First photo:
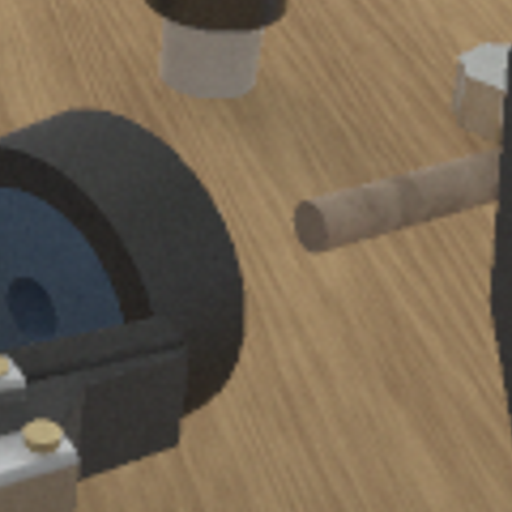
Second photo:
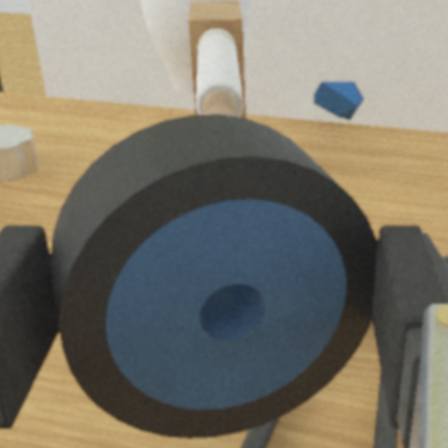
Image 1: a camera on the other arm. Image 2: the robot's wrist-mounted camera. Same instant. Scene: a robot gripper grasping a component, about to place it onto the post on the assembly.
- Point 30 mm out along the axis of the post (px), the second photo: (226, 244)
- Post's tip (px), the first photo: (310, 227)
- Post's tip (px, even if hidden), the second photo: (223, 176)
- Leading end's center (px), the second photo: (201, 252)
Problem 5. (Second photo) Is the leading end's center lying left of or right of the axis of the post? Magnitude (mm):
4.3 mm left
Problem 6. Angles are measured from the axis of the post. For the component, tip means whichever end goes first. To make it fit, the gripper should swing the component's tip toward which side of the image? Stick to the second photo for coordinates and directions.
Right
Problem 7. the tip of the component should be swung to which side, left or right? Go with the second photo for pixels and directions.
right
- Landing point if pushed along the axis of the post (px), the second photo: (202, 177)
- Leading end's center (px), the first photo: (123, 263)
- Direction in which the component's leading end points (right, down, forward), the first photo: [0.62, -0.32, 0.71]
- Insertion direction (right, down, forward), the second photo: [-0.10, -0.52, 0.85]
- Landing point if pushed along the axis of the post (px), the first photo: (293, 215)
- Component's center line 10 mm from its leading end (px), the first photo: (76, 286)
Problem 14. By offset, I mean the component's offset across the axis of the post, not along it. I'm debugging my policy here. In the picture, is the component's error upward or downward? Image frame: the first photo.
Upward
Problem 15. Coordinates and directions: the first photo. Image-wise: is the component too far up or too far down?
Too far up
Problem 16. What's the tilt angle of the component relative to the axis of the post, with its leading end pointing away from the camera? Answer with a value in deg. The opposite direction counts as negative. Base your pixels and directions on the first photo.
11
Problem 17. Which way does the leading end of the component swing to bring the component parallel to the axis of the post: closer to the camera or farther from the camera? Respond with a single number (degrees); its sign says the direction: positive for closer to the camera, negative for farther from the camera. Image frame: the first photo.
11
